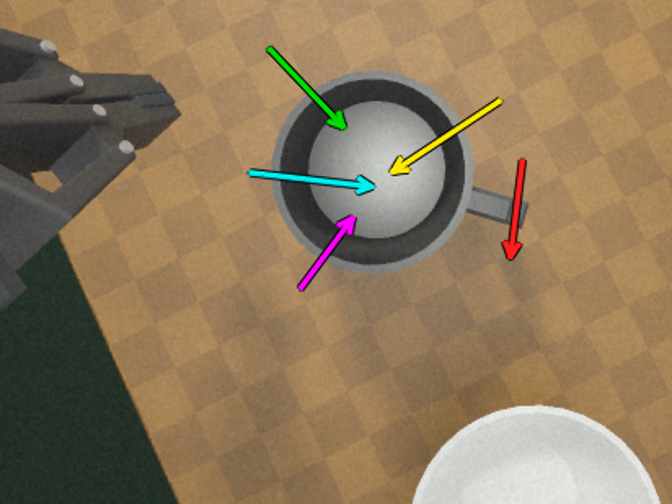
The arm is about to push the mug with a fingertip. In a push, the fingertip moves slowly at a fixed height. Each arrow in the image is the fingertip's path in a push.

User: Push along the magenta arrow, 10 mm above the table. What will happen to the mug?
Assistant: It slides along with almost no turn.
